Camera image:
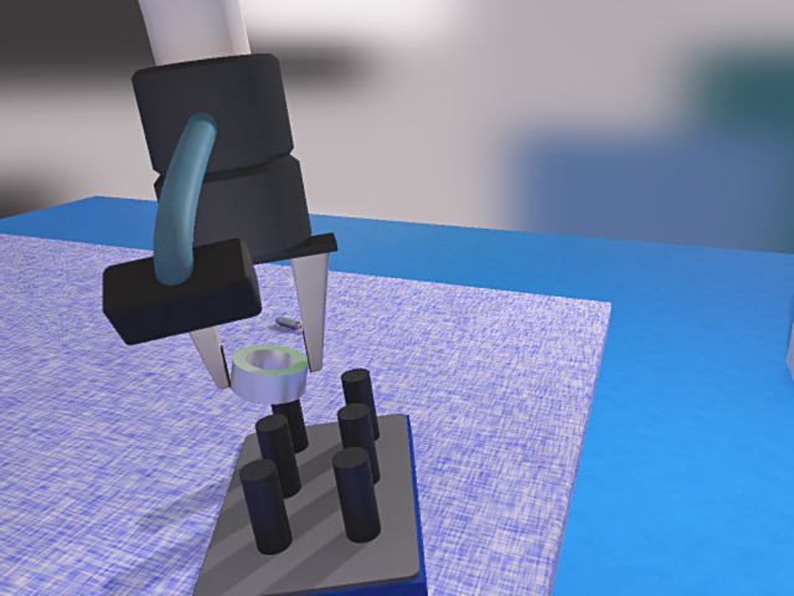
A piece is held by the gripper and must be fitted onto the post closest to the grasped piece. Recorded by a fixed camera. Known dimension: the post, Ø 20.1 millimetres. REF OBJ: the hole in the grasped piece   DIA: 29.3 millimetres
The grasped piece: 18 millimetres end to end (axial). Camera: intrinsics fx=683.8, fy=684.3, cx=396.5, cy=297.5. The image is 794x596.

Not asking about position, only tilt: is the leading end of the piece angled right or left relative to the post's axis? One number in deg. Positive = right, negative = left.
-15
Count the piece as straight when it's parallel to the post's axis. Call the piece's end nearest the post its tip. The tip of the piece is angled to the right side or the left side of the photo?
It is angled to the left side.
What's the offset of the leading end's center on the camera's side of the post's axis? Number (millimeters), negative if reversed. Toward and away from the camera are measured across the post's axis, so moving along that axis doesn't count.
8
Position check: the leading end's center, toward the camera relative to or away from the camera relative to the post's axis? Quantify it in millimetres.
toward, 8 mm
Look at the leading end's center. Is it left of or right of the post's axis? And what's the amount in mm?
right, 3 mm
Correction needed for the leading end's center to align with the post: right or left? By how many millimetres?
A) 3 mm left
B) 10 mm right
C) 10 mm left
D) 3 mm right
A
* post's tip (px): (270, 422)
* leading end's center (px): (268, 387)
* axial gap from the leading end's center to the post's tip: 27 mm
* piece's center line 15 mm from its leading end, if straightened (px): (263, 364)
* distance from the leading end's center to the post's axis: 8 mm
